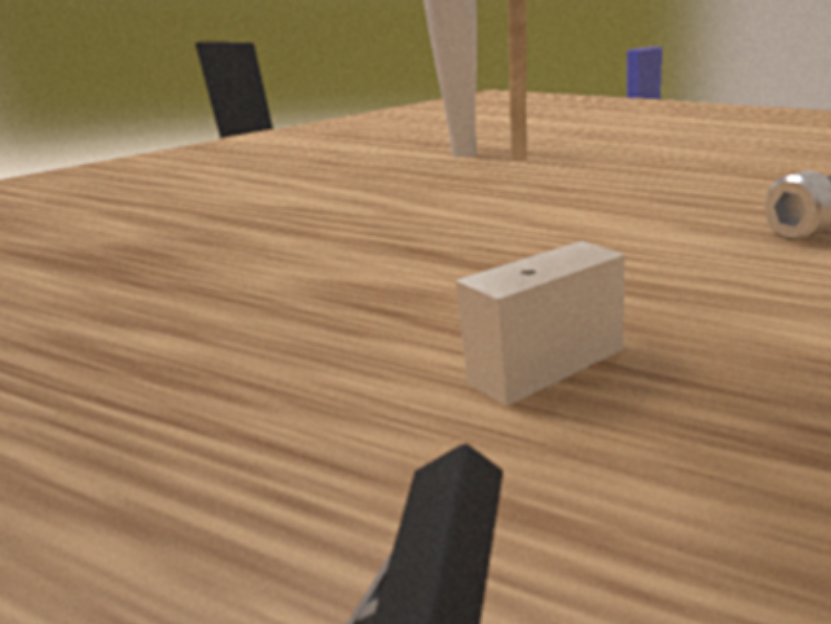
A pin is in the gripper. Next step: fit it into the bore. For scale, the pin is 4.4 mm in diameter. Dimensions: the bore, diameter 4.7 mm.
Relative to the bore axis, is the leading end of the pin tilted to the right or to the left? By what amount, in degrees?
Left, 2.6°
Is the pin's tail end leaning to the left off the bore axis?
No
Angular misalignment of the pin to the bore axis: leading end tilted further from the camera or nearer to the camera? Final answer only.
Nearer
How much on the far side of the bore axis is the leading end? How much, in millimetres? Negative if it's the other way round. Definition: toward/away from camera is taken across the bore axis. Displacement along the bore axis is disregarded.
1.7
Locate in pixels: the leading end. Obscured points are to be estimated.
(518, 159)
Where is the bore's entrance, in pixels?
(528, 272)
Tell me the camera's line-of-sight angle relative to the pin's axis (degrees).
83.9°
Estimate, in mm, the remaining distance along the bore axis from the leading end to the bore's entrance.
31.1 mm
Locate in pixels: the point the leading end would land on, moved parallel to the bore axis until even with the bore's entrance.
(524, 270)
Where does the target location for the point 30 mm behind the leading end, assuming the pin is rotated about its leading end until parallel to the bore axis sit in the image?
(511, 34)
